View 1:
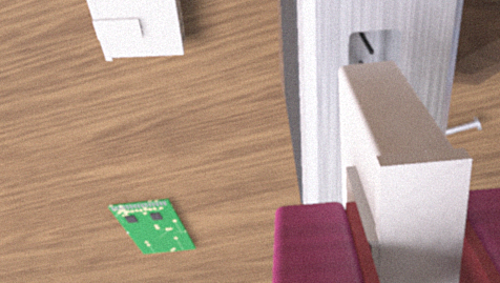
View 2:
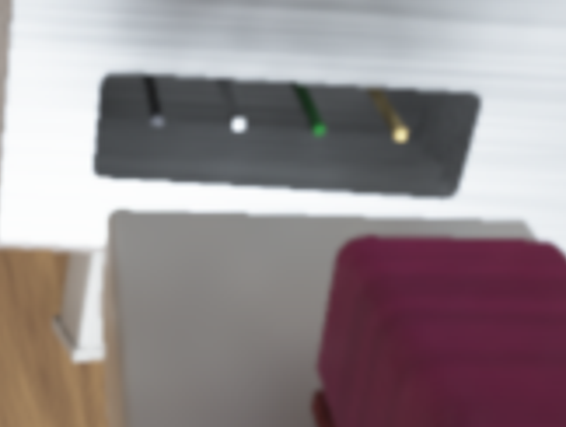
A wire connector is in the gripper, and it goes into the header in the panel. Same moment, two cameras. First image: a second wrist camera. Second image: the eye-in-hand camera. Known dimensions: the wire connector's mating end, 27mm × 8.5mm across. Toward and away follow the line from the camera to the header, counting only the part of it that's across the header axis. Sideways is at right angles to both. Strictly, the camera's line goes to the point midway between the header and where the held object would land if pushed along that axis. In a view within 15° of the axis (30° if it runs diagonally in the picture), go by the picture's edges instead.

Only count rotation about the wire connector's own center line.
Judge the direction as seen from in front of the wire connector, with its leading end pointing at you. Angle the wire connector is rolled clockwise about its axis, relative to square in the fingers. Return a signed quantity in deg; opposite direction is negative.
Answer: 0
